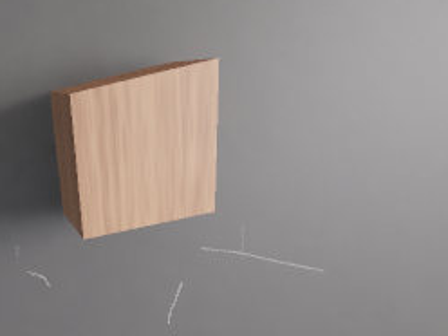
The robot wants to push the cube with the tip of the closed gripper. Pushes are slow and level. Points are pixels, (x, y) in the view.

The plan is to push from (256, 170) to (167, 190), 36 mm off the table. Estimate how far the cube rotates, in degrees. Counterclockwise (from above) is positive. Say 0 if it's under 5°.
-27
